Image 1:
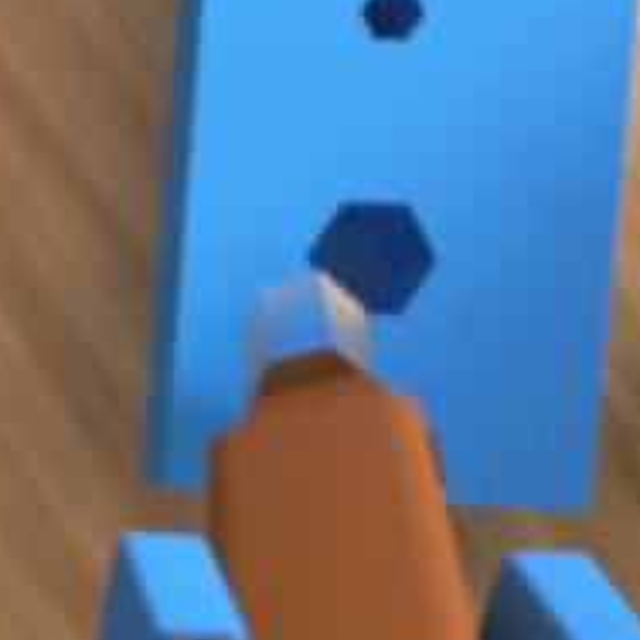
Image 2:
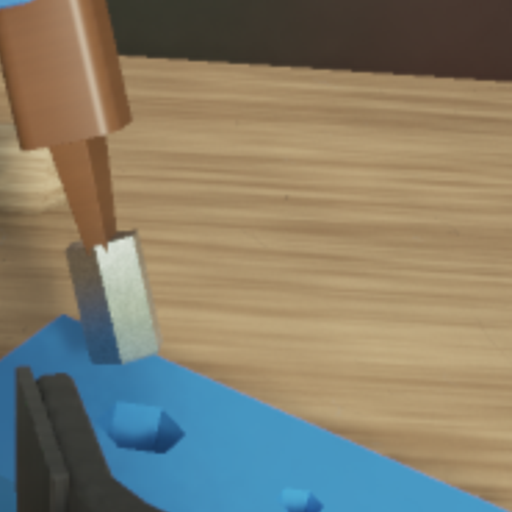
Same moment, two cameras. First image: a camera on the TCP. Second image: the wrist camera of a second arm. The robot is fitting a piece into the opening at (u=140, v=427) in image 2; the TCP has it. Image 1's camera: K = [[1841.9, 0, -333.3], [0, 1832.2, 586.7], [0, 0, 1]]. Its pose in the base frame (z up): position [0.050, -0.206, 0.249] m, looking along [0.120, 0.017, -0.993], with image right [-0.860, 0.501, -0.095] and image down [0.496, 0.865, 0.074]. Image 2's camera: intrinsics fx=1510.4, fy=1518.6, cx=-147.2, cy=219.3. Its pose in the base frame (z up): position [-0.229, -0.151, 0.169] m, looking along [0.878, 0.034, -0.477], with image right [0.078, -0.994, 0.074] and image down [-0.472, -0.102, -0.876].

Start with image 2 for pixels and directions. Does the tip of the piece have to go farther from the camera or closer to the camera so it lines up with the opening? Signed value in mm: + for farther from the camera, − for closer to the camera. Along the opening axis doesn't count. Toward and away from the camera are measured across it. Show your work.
Image 2: tip at (127, 354), opening at (140, 427)
Image 1: tip at (301, 323), opening at (371, 258)
Let g be the gap along the axis, d the offset away from image 2's camera, and s the offset to the right in image 2
s ≈ -4.5 mm
In image 2 it looks 11.8 mm out along the axis: 0.82 g + 0.57 d + 0.01 s = 11.8
In image 1 it looks -9.4 mm out along the axis: 0.28 g - 0.96 d + 0.01 s = -9.4
Solving: g = 6.4 mm, d = 11.6 mm
So: -11.6
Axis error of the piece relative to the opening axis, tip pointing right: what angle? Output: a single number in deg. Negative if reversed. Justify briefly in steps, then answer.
Tip at (127, 354)
50 mm back along its center line: (63, 75)
If it were straight, that would be at (178, 92)
The difference has a component of 120.0 px left
At about 6.09 px/mm, that's 120.0 / 6.09 = 19.7 mm
Its back end leans asin(19.7 / 50) = 23° that way, so its tip points right
So: 23
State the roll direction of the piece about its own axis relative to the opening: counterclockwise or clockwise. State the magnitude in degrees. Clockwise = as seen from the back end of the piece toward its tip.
counterclockwise, 22°
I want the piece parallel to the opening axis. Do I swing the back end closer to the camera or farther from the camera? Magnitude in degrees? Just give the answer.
closer, 18°
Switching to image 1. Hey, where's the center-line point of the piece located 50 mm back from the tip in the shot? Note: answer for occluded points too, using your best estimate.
(331, 539)
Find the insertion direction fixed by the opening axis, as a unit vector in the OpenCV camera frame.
[0.10, -0.07, 0.99]
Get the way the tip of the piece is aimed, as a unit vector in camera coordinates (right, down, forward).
[0.23, -0.53, 0.82]
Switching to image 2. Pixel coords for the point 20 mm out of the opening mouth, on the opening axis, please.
(160, 327)
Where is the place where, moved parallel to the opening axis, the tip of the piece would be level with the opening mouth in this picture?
(121, 384)
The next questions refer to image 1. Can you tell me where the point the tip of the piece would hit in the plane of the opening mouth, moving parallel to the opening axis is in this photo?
(288, 326)
